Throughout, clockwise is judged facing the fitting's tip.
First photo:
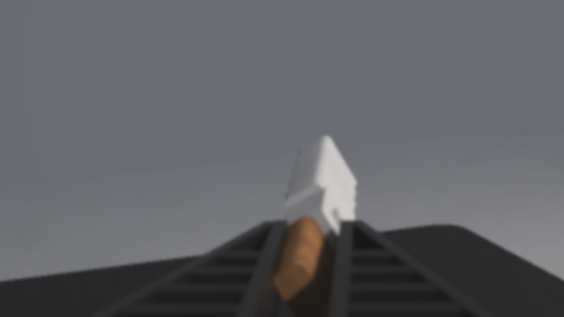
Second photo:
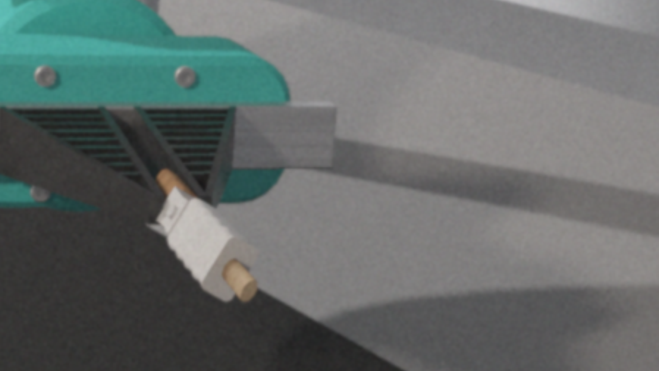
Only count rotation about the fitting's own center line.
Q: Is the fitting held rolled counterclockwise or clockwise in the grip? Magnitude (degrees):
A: Clockwise, 30 deg
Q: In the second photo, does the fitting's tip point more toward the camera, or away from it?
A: Toward
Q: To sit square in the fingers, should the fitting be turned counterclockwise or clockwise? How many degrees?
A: Counterclockwise, 30 deg
